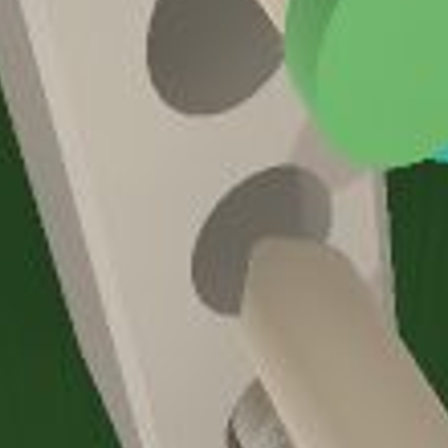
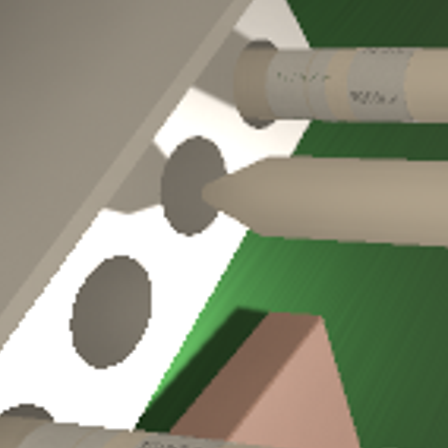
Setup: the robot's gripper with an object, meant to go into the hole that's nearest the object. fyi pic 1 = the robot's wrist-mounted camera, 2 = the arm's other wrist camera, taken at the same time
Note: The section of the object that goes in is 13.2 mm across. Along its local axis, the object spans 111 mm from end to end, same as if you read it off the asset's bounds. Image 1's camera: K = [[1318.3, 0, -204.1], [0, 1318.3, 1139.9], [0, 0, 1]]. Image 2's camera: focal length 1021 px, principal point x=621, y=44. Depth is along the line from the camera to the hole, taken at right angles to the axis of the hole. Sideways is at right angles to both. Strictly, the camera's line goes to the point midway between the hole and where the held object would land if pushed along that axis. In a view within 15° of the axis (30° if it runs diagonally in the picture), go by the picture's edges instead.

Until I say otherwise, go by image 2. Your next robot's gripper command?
It's lined up and straight, so push it straight in.
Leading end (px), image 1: x=264, y=251
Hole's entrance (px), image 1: x=261, y=244
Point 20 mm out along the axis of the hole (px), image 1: x=316, y=337
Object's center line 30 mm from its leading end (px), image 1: x=350, y=399
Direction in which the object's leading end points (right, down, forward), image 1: [-0.14, -0.86, 0.49]
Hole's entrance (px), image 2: x=195, y=185
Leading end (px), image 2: x=208, y=192
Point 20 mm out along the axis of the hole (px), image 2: x=298, y=190
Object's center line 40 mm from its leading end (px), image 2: x=425, y=202
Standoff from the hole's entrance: 3.0 mm
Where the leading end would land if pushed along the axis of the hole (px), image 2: x=193, y=192
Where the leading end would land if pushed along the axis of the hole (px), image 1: x=256, y=237
